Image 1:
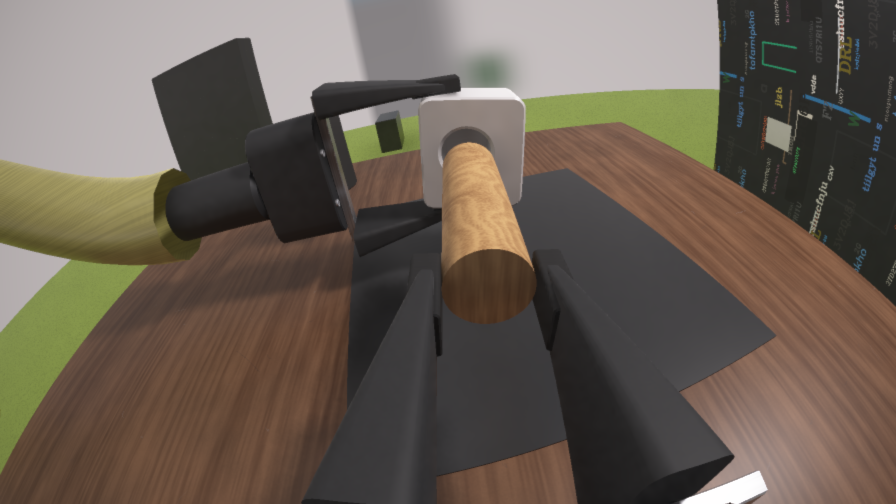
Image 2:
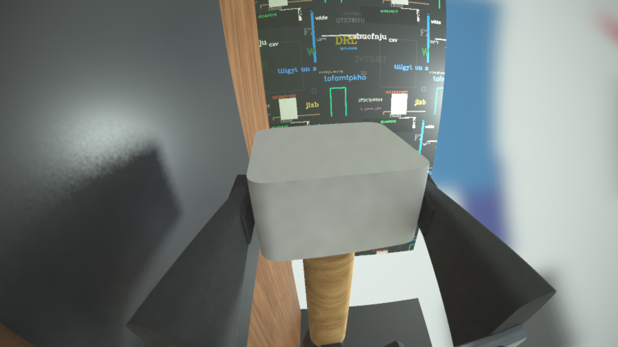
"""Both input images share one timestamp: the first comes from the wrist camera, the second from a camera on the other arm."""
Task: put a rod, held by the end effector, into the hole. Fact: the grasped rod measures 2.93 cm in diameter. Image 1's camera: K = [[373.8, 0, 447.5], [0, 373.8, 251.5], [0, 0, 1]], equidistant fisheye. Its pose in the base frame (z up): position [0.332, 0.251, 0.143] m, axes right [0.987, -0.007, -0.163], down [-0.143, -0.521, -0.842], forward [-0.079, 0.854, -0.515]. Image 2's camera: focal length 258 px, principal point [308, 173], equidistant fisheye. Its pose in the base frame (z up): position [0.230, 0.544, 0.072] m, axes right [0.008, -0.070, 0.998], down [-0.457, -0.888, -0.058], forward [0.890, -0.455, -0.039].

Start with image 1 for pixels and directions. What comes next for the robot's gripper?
Shift the rod 3.1 mm towards the camera. Then slide it straight in.
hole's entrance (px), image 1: [466, 153]
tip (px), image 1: [468, 167]
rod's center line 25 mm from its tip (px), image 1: [472, 185]
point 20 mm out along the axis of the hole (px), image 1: [468, 165]
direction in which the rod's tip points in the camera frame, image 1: [-0.01, -0.54, 0.84]
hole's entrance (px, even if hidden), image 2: [334, 217]
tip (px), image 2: [328, 241]
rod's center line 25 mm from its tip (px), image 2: [328, 271]
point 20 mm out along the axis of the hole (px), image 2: [334, 246]
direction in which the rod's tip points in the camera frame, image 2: [-0.04, -0.89, -0.46]
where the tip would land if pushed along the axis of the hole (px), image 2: [328, 218]
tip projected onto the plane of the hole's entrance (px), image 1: [467, 158]
